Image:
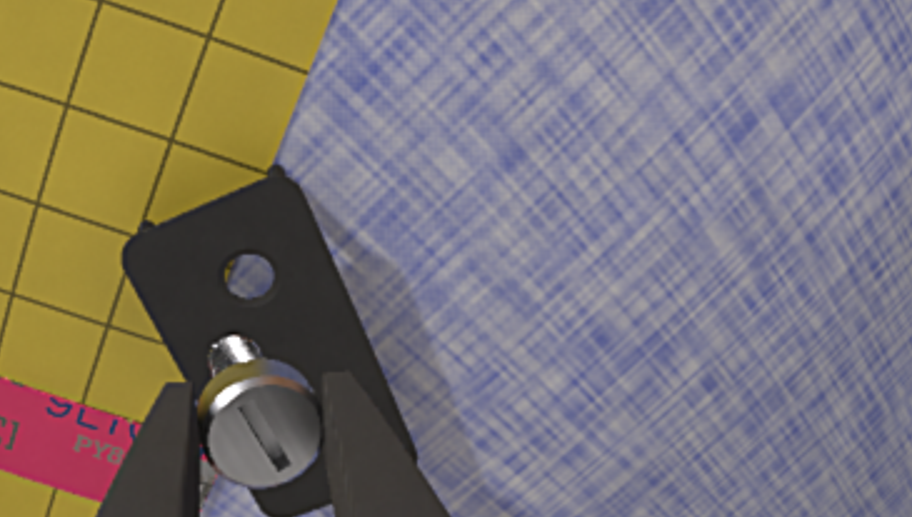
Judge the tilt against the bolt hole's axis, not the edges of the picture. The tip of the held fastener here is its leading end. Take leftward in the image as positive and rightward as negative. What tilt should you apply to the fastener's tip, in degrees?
-9°

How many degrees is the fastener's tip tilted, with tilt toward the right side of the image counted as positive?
-9°

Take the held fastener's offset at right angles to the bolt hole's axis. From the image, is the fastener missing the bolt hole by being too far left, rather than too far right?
Yes

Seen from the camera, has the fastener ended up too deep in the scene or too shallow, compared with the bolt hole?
Too deep

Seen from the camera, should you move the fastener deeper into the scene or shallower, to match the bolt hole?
Shallower

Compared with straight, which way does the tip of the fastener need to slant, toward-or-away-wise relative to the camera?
Toward the camera

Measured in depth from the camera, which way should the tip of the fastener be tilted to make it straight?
Toward the camera
